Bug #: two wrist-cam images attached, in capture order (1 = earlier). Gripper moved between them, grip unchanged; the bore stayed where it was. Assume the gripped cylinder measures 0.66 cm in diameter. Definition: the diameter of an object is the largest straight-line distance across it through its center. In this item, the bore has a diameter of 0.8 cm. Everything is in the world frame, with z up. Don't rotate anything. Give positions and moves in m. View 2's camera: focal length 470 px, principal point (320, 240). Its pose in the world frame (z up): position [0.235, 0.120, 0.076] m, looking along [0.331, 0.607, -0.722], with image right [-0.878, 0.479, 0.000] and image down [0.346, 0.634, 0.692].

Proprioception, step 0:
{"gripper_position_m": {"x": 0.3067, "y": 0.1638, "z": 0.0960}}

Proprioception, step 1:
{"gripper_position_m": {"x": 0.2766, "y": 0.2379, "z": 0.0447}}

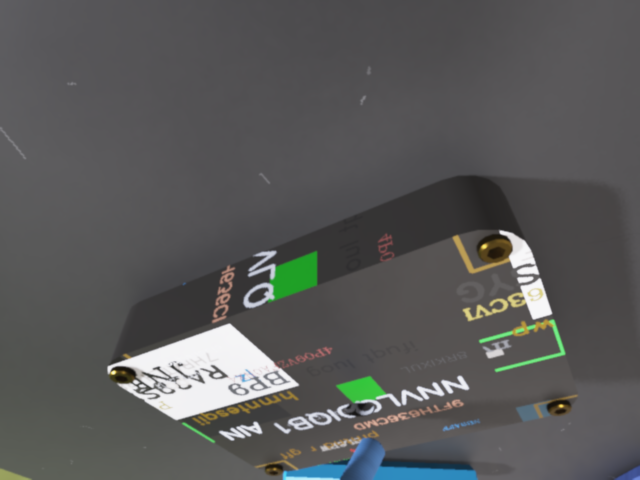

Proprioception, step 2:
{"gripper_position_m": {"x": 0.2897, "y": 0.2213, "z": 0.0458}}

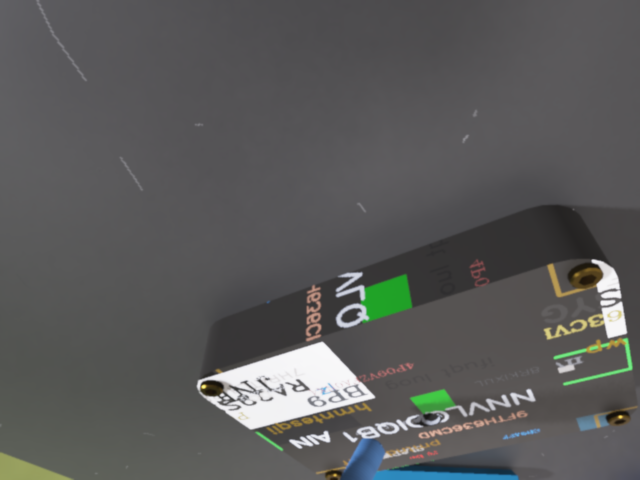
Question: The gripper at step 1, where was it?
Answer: {"x": 0.2766, "y": 0.2379, "z": 0.0447}
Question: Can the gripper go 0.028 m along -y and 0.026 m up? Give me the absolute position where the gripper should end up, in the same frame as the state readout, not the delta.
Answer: {"x": 0.2897, "y": 0.1933, "z": 0.0718}
